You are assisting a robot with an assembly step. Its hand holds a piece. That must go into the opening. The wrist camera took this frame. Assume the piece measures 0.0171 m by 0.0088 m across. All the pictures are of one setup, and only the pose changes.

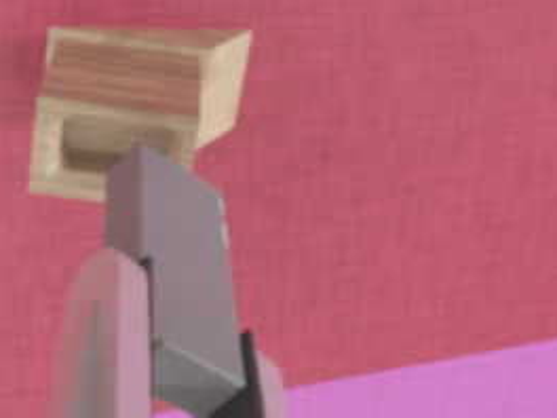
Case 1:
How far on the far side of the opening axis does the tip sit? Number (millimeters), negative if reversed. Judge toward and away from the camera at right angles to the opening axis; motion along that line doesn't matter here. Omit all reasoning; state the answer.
-6.1
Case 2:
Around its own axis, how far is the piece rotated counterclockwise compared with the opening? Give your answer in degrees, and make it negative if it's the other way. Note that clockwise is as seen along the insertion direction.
-31
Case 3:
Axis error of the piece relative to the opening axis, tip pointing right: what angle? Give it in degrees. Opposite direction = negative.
-4
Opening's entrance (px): [112, 156]
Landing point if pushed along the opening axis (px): [167, 132]

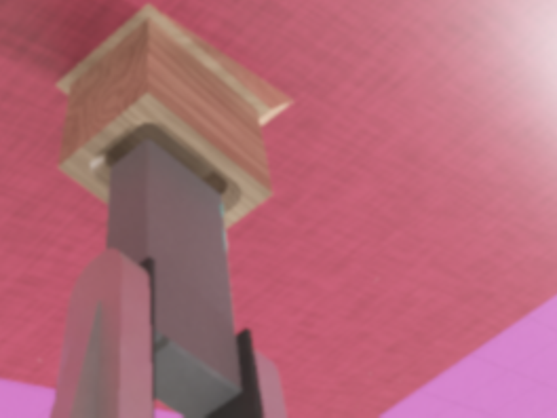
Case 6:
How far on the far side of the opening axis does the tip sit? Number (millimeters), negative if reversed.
0.0
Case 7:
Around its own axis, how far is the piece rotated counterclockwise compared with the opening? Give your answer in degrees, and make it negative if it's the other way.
0
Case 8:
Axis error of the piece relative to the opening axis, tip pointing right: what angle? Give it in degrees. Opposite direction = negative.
0
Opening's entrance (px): [166, 180]
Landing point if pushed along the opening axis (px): [166, 180]

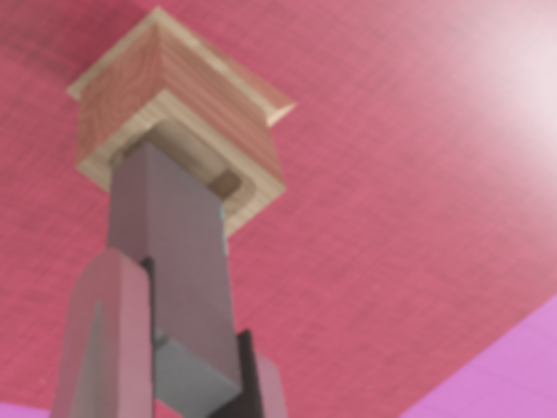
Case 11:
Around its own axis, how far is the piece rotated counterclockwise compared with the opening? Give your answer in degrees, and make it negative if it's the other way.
0
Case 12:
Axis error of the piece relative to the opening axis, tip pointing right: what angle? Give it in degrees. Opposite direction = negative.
3
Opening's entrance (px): [182, 178]
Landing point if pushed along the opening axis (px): [166, 179]

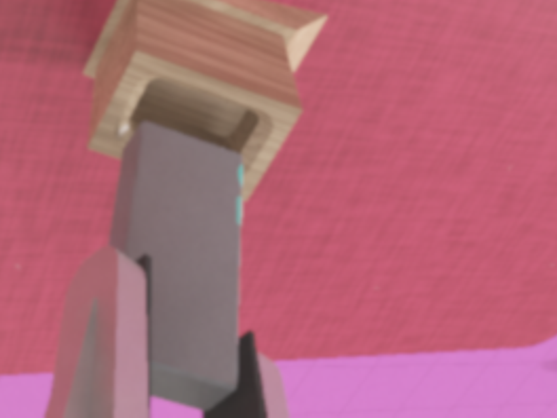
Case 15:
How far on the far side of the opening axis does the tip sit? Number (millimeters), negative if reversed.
1.1
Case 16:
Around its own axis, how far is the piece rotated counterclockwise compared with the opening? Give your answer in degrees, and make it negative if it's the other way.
-1
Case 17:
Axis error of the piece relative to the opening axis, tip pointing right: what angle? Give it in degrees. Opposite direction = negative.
7
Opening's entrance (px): [193, 129]
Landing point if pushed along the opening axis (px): [181, 135]

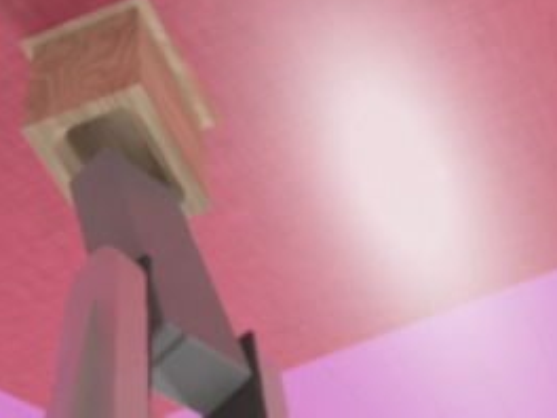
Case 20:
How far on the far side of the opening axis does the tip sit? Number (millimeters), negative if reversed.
2.1
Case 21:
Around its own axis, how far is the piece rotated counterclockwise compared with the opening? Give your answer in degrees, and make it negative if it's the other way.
18
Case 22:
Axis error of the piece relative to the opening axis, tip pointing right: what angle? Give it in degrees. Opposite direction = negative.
-13
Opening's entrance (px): [119, 170]
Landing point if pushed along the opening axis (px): [123, 180]

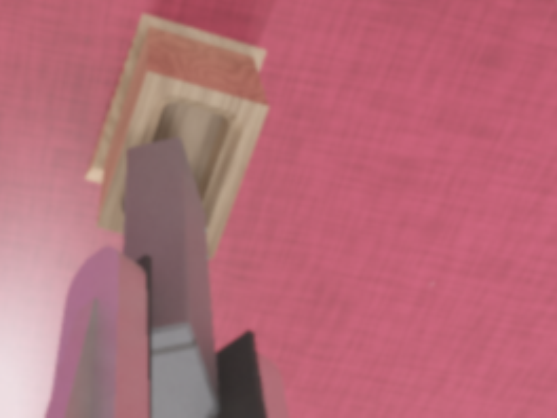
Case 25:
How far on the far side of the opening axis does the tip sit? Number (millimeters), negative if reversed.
1.2
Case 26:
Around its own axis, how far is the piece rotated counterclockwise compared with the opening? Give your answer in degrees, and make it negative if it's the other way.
32
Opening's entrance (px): [181, 167]
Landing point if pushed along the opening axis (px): [166, 175]

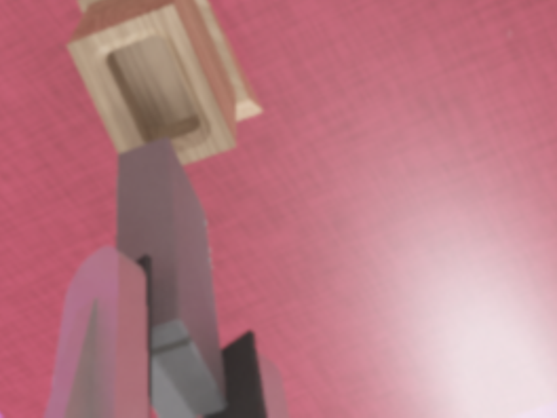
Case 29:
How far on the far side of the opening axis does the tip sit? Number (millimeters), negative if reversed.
7.1
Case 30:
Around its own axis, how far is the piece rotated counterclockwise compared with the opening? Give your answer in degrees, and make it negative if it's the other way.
-2
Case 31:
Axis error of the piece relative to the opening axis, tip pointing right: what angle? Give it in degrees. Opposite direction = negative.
-9
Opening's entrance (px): [152, 96]
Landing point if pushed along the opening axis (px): [169, 137]
